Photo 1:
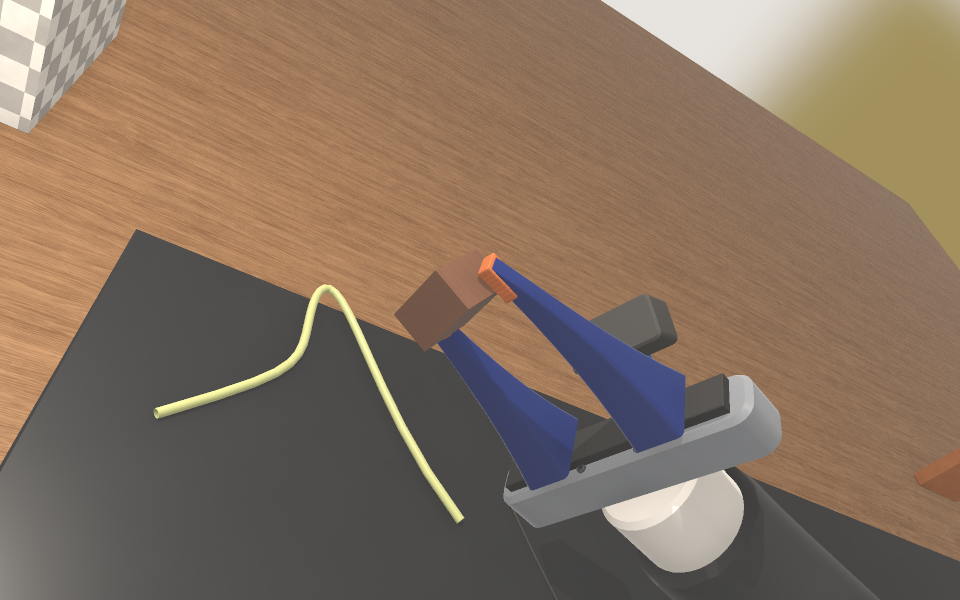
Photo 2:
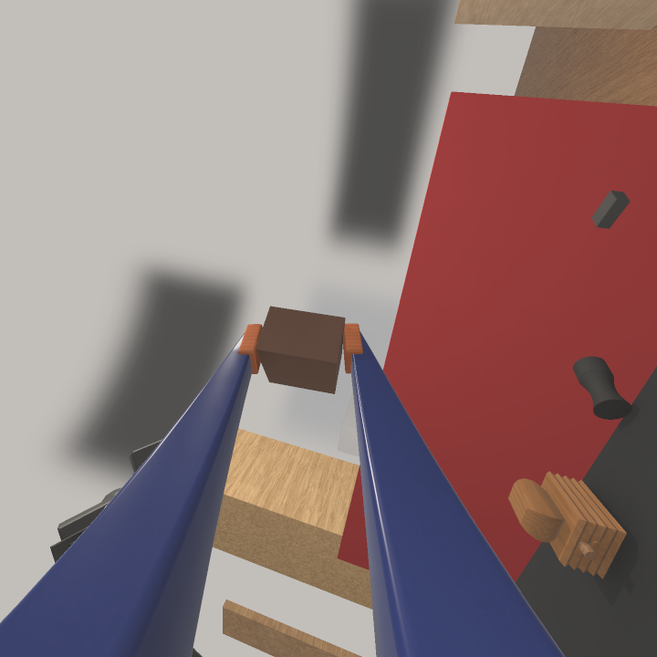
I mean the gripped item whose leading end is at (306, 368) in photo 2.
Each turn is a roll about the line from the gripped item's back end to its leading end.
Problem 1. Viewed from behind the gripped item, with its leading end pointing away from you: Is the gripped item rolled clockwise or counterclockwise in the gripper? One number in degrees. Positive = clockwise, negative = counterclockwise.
+11
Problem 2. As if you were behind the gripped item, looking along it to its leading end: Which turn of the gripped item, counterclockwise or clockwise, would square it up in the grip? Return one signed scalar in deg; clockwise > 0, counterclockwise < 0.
-11
